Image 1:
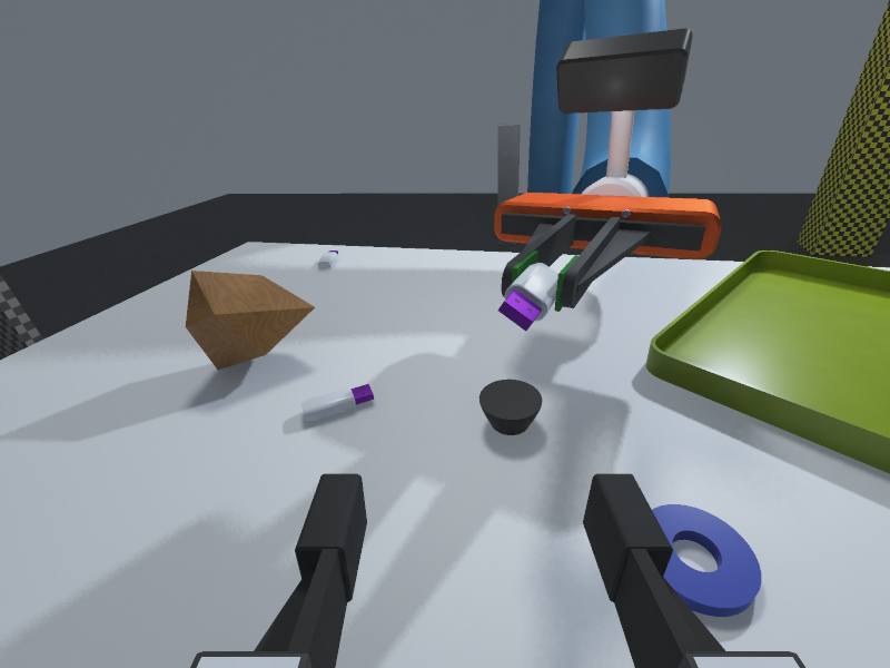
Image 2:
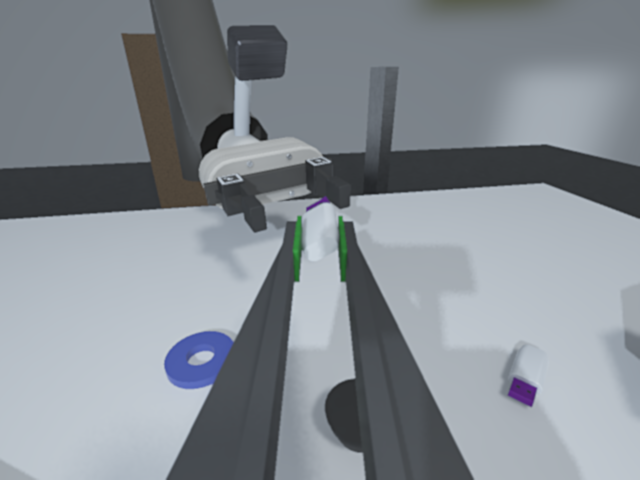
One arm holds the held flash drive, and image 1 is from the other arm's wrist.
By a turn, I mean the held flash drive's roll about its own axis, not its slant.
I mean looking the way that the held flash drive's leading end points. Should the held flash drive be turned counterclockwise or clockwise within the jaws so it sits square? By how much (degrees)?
clockwise, 30 deg
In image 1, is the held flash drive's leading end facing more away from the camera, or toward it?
toward
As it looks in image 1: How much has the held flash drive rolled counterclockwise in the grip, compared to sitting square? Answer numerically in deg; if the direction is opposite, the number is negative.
-30
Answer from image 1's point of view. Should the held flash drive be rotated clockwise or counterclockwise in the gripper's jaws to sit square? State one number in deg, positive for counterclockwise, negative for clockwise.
30
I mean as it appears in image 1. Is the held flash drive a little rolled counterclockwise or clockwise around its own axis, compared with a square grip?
clockwise
